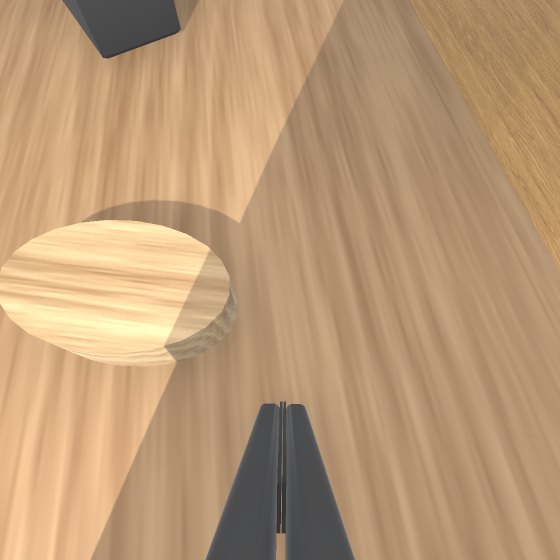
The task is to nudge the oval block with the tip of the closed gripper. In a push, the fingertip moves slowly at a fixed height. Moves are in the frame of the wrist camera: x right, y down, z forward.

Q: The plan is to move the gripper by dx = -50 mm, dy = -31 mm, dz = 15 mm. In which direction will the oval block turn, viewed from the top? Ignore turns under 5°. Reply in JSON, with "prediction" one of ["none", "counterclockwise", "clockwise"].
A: {"prediction": "none"}

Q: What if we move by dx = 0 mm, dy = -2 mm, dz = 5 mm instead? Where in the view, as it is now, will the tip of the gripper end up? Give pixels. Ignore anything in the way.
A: [282, 410]
